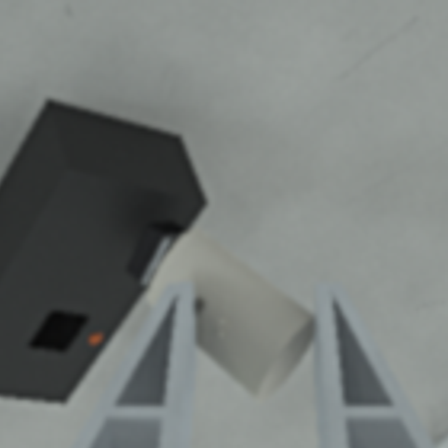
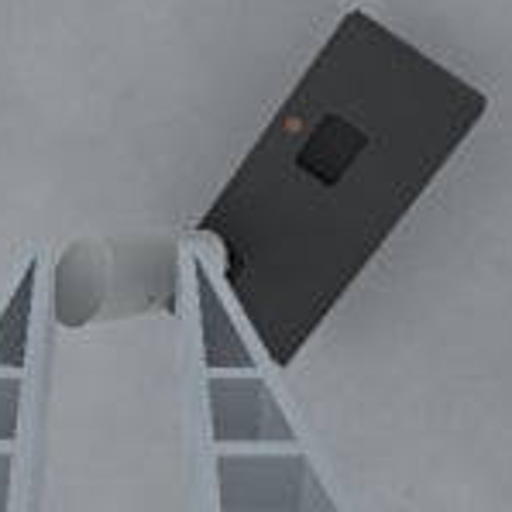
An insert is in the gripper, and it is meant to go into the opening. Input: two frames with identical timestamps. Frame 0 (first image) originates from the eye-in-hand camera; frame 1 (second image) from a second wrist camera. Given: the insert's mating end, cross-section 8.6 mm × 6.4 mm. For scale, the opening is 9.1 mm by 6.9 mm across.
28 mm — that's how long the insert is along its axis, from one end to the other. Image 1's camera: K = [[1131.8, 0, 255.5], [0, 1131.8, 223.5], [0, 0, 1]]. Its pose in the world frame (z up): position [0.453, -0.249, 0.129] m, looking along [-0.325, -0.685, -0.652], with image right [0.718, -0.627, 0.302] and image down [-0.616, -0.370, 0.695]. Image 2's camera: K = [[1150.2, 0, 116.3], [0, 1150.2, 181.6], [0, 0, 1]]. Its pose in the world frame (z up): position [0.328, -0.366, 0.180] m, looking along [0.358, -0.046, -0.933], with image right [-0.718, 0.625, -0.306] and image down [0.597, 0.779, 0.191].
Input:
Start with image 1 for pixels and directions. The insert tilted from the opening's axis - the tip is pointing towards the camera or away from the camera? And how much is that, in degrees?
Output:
Towards, 11°
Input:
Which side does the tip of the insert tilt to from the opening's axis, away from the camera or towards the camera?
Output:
Towards
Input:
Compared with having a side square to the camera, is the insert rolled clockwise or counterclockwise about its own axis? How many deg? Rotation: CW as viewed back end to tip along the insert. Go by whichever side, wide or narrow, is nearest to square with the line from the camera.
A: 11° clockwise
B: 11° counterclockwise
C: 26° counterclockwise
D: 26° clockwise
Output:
C
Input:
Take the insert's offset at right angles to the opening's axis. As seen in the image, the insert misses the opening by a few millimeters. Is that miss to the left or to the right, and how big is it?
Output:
To the right, 16.7 mm
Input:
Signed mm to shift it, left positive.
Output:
16.7 mm
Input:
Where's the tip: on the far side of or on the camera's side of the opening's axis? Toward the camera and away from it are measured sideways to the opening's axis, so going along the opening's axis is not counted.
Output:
Camera's side
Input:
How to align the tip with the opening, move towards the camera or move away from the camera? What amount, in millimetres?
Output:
Away, 16.9 mm
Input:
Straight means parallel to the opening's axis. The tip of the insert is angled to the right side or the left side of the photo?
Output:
It is angled to the left side.
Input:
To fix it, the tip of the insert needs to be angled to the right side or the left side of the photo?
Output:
It needs to be angled to the right side.
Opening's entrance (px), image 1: (58, 332)
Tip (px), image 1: (149, 244)
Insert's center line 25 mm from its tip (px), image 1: (274, 349)
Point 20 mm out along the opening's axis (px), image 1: (84, 436)
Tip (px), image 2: (220, 268)
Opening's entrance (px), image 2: (330, 150)
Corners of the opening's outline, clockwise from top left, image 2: (328, 111), (368, 139), (331, 189), (292, 161)
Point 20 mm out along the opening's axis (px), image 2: (309, 176)
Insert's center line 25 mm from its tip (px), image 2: (95, 280)
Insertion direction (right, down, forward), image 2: [0.31, -0.19, 0.93]
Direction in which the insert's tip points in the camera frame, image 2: [0.73, -0.01, 0.68]
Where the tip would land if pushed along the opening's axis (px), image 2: (224, 263)
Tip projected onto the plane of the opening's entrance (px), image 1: (144, 232)
